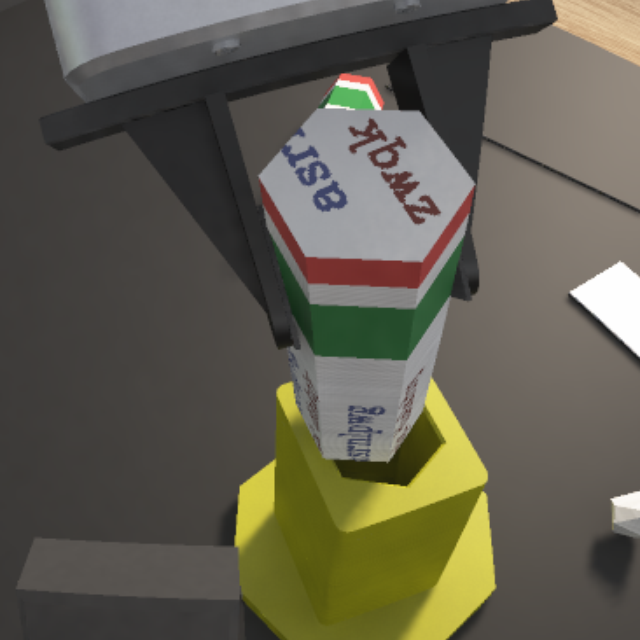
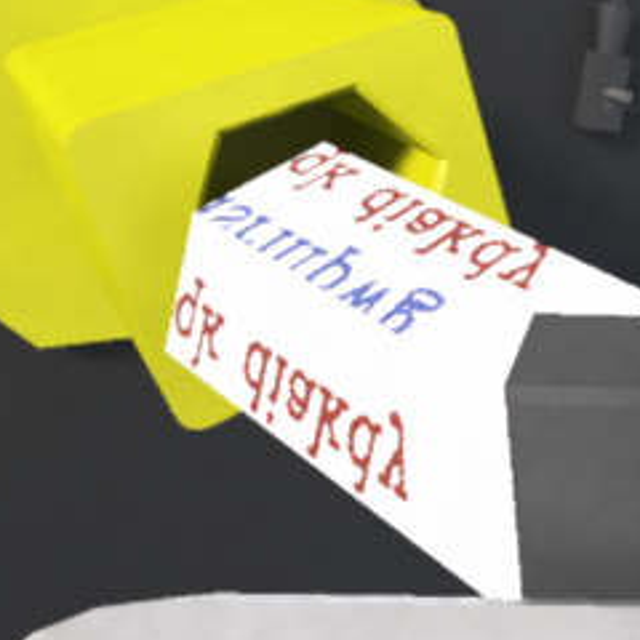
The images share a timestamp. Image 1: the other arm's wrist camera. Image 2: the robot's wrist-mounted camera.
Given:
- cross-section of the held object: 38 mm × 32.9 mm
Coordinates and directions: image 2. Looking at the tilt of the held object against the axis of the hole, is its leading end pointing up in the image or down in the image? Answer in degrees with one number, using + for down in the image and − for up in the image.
-7
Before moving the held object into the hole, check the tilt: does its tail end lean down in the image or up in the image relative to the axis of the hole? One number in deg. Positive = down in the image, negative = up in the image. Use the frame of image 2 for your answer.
7
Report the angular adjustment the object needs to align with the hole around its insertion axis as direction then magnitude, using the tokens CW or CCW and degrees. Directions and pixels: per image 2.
CW 4
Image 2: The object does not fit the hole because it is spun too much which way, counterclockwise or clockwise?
counterclockwise
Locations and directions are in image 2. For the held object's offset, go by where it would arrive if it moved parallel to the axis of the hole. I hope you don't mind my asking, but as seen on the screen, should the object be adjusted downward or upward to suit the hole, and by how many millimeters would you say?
Upward, 5.9 mm
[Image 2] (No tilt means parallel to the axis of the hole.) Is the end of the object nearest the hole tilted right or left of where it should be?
left
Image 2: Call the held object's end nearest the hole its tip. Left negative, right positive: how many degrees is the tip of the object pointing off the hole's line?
-13°
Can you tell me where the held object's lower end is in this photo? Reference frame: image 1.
(359, 407)
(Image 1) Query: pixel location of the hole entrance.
(380, 433)
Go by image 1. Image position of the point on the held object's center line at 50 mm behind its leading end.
(362, 333)
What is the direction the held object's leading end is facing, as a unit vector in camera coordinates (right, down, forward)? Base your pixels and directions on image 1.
[0.13, 0.44, 0.89]
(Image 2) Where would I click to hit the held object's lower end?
(298, 268)
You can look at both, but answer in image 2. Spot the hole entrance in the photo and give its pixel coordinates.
(325, 210)
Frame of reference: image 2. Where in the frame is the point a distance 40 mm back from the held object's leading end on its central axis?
(476, 374)
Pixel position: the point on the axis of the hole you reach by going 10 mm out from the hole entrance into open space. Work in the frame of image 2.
(348, 226)
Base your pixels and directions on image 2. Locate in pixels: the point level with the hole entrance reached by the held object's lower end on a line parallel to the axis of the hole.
(285, 257)
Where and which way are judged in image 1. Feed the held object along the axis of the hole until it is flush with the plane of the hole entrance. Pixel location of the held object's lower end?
(357, 418)
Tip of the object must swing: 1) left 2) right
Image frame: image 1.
1
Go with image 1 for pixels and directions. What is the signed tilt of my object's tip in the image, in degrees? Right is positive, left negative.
2°
